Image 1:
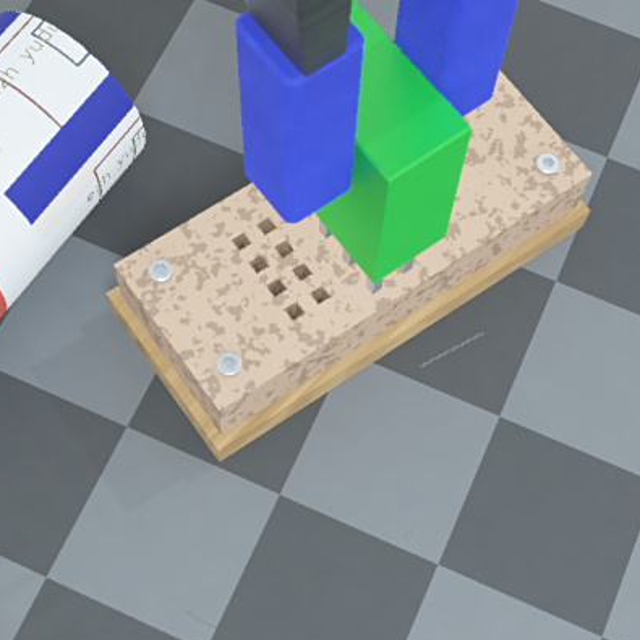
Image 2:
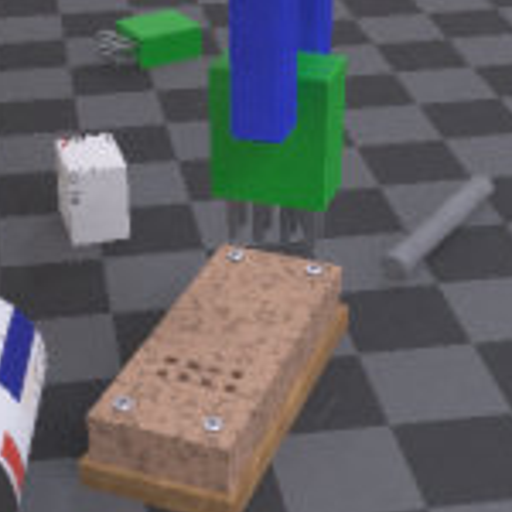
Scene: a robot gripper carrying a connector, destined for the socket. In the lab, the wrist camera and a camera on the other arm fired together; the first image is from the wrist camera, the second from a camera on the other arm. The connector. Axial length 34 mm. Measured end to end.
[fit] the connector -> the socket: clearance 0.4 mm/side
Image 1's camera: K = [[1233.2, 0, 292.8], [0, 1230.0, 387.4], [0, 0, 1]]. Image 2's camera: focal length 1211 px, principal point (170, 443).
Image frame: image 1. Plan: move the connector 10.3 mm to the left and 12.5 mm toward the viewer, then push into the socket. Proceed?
No. That move goes the wrong way. Shift the connector 10.3 mm to the left and 12.5 mm away from the viewer. Then guide it straight in.

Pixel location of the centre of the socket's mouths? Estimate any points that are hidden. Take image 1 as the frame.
(280, 267)

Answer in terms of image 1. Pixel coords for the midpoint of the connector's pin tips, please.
(353, 235)

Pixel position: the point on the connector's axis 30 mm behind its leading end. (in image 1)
(367, 105)

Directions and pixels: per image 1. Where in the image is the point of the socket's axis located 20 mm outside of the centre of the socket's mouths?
(282, 206)

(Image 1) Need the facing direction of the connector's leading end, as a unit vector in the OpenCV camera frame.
[0.00, 0.36, 0.93]

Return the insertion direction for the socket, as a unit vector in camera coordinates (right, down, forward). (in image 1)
[-0.03, 0.36, 0.93]

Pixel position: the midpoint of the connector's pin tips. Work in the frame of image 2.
(275, 236)

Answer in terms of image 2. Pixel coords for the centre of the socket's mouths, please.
(198, 373)

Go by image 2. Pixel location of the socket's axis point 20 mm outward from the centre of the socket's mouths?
(197, 292)

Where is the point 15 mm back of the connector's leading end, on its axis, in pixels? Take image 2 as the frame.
(276, 163)

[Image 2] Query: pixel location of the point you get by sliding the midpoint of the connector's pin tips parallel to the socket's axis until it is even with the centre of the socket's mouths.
(270, 390)

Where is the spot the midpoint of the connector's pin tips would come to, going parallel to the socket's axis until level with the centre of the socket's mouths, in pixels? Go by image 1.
(337, 342)

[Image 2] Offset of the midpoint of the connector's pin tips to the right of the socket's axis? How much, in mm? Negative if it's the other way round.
+15.1

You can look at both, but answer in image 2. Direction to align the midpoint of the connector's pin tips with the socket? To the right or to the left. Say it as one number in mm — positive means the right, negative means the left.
-15.1
